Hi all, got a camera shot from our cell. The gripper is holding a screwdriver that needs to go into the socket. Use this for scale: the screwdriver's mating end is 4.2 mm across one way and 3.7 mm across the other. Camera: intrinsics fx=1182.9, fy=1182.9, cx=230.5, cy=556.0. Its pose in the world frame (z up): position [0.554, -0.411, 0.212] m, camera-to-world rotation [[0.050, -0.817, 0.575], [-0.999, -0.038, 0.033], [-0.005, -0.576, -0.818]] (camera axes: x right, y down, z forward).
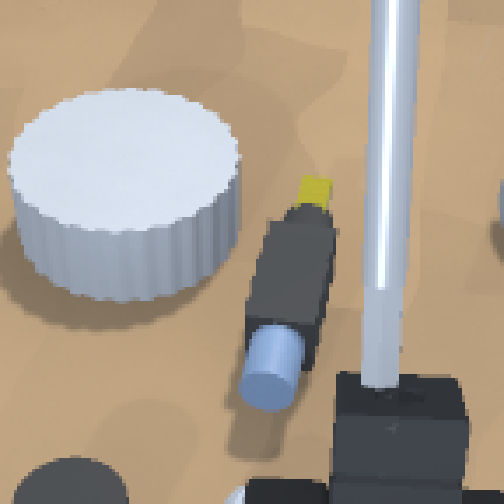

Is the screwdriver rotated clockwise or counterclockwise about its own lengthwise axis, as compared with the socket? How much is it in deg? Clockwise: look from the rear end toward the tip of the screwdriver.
Hard to tell from this view: somewhere between 29 degrees clockwise and 9 degrees counterclockwise. A closer look or another angle would help.
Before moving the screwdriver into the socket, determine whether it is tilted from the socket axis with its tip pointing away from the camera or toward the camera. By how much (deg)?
0 degrees
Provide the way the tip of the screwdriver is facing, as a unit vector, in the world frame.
[-0.47, -0.03, -0.88]
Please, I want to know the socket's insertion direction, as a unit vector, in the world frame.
[-0.46, 0.01, -0.89]
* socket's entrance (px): (400, 394)
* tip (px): (379, 384)
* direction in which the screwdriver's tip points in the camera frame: [0.01, 0.89, 0.45]
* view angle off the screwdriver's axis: 72 degrees
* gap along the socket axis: 0.0009 m
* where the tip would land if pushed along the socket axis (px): (378, 393)
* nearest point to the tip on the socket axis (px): (401, 385)
